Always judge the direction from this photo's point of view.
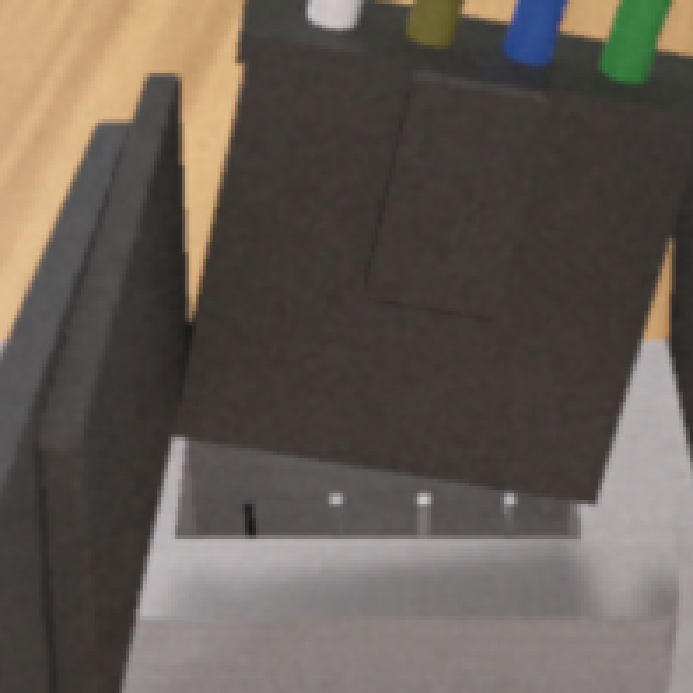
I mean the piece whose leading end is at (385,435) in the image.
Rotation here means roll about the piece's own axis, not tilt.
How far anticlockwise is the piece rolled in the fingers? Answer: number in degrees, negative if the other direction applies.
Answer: +2
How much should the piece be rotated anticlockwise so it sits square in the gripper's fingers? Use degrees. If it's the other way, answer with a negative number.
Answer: -2
